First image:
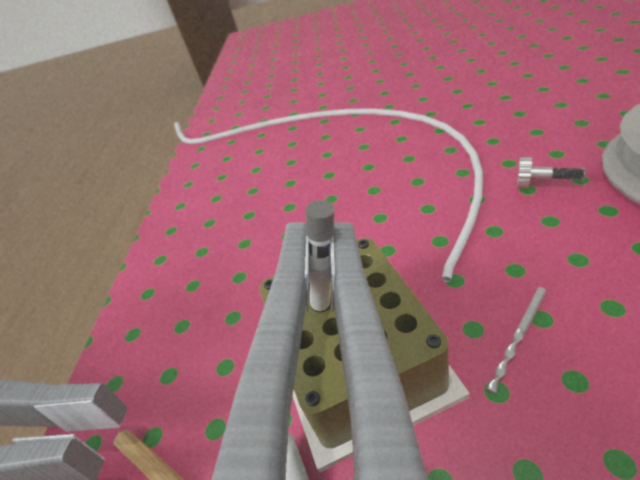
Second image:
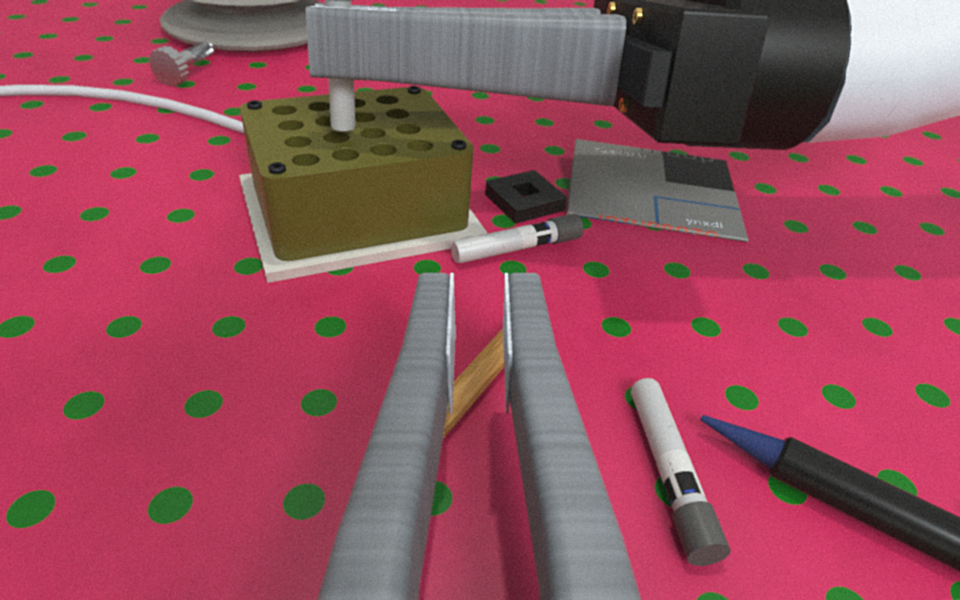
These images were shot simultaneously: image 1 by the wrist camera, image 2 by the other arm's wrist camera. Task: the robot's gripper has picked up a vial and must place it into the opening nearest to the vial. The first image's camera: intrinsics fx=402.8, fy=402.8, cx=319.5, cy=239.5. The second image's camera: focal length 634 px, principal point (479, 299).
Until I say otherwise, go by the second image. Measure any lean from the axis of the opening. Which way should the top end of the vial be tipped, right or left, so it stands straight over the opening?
It should be tipped left.

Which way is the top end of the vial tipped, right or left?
It's tipped right.

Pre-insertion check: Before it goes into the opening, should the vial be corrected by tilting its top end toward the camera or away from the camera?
Its top end should be tilted 12.5° toward the camera.

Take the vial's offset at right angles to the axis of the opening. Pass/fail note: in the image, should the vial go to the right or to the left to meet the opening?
To the left
